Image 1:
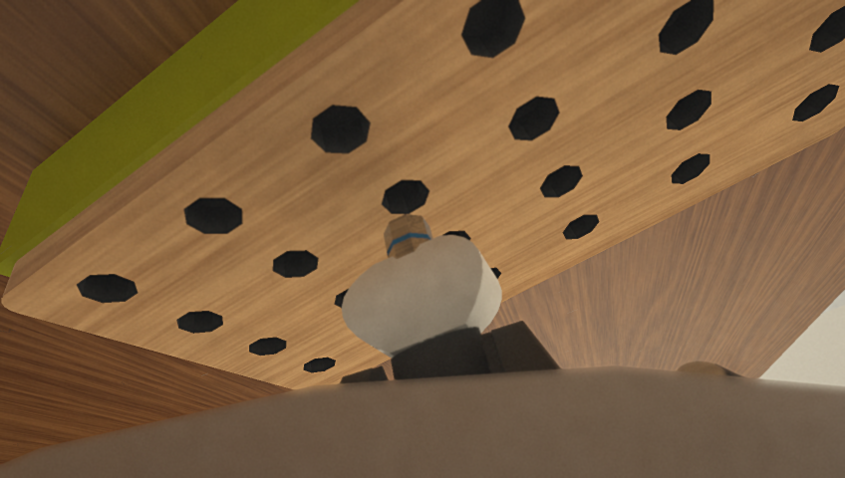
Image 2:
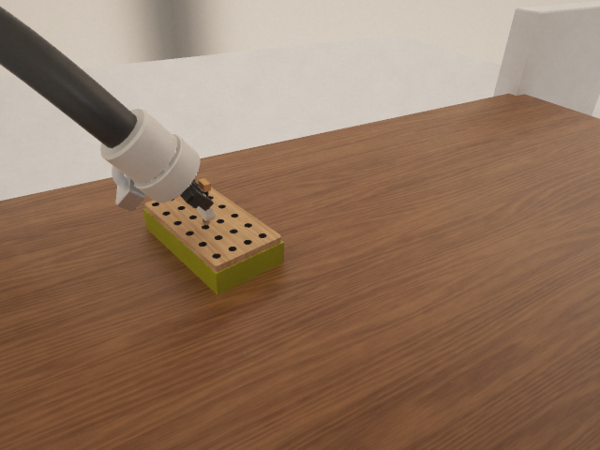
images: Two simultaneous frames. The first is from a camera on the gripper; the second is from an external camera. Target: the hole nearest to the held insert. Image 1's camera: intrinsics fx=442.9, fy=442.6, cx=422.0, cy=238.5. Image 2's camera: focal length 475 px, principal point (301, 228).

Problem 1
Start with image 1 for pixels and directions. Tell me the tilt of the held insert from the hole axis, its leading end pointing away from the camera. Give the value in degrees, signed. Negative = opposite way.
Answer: -1.3
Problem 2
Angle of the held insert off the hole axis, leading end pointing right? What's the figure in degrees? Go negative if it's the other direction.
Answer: 3.2
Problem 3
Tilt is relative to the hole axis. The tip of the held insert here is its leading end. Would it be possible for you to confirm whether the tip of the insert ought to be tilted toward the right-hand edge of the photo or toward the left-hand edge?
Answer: It ought to be tilted toward the left-hand edge.
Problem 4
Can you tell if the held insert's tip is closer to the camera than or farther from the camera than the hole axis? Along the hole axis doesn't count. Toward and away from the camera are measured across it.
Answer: Farther
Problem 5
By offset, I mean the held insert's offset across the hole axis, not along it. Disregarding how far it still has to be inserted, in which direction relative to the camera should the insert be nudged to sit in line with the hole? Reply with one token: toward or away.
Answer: toward
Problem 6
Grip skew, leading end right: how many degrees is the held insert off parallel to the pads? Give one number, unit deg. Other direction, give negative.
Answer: 0.1
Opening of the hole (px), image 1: (405, 197)
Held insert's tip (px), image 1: (406, 228)
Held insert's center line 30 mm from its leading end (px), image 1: (435, 348)
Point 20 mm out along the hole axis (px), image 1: (427, 262)
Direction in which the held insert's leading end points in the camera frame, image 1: [-0.21, -0.78, 0.59]
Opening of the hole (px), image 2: (205, 227)
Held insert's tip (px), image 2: (206, 223)
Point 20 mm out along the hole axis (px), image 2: (204, 215)
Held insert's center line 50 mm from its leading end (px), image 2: (204, 193)
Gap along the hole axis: 7.9 mm
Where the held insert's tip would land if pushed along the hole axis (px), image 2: (206, 227)
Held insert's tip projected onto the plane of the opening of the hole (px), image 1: (398, 204)
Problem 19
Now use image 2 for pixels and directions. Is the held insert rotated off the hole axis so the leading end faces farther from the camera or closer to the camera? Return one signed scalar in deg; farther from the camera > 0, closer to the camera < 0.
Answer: 3.0
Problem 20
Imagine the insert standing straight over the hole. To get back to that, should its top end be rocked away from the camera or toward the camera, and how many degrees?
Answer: Away from the camera, 3.0 degrees.
